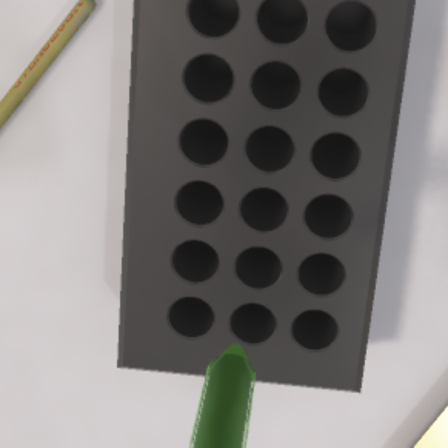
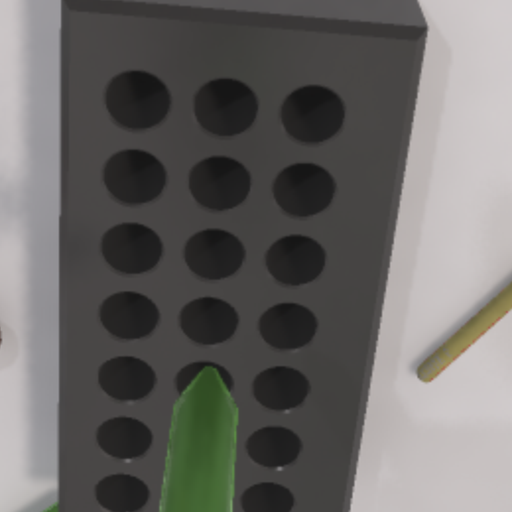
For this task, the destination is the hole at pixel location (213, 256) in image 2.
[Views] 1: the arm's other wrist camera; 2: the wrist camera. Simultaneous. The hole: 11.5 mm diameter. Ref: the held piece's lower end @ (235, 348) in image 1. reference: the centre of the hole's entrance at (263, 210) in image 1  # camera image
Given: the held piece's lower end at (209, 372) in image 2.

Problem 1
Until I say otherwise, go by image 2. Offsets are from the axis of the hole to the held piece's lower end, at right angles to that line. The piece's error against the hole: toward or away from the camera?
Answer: Toward
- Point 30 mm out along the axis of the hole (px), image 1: (252, 273)
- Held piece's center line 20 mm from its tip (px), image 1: (222, 422)
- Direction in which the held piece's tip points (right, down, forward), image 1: [0.02, -0.25, 0.97]
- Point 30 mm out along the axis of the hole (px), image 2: (202, 363)
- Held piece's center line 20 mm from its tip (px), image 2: (198, 481)
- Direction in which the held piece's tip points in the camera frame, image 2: [-0.02, -0.39, 0.92]
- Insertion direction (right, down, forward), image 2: [-0.02, -0.38, 0.92]
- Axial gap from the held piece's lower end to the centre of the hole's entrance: 42.5 mm
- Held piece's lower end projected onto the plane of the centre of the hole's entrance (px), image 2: (224, 216)
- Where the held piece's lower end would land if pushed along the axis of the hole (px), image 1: (254, 244)
